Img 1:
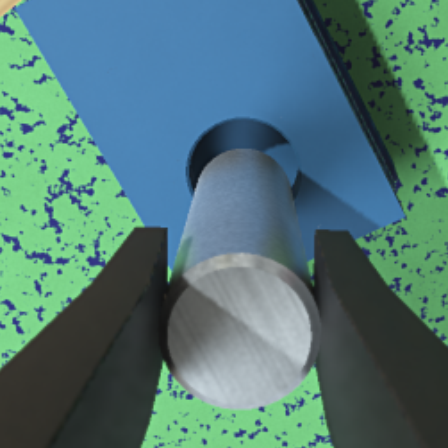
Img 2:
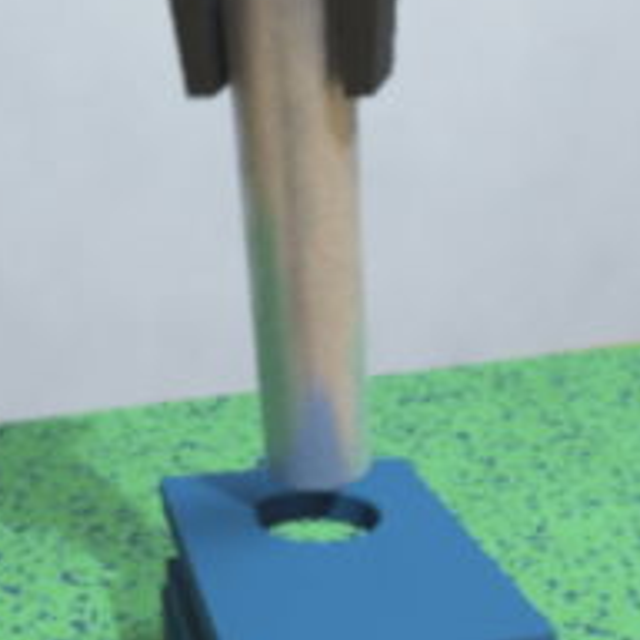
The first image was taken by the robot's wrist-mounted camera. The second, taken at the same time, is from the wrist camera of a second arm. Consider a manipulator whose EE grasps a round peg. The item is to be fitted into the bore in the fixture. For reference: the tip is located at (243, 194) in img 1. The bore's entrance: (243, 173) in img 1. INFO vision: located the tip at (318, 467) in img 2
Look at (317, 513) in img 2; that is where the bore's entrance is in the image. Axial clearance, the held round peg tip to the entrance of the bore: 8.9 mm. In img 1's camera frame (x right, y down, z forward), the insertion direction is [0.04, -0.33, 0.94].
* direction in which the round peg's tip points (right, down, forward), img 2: [0.05, 0.80, 0.59]
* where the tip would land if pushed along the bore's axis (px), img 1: (245, 180)
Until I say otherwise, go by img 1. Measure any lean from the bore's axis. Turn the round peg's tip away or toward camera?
toward
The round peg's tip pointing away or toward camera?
away
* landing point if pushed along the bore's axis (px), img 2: (317, 510)
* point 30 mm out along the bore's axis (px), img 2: (319, 364)
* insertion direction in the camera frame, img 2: [-0.01, 0.89, 0.46]
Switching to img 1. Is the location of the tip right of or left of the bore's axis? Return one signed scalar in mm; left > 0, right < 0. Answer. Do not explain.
-0.5
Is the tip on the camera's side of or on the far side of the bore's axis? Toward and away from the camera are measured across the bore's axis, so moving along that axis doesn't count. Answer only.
far side
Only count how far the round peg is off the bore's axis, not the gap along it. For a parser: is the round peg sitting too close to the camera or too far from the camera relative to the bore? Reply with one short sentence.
It is too far from the camera.
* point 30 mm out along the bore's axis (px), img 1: (237, 226)
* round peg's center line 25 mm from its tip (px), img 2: (310, 348)
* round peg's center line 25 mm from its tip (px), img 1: (242, 221)
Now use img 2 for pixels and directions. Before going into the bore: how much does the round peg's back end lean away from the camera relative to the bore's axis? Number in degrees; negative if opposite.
-9
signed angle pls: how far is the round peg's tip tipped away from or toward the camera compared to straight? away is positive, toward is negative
+9°
